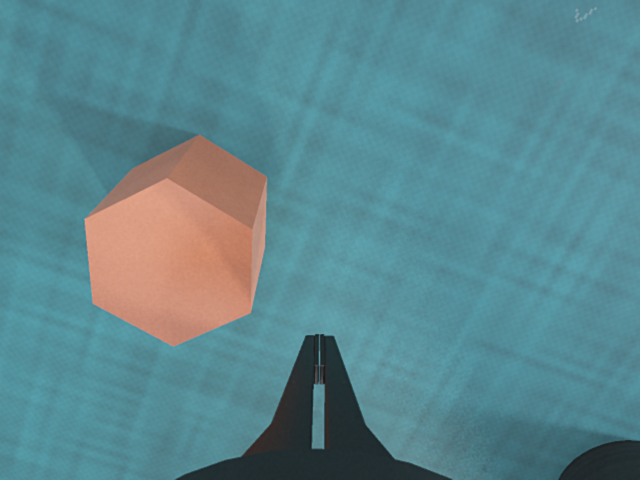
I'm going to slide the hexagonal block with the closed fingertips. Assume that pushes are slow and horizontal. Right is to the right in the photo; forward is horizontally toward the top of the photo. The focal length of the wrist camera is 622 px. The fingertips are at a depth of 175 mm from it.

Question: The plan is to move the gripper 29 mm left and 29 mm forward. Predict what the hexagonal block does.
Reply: It slides, and turns counterclockwise by about 15° (seen from above).

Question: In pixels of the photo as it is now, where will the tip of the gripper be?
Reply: [208, 249]
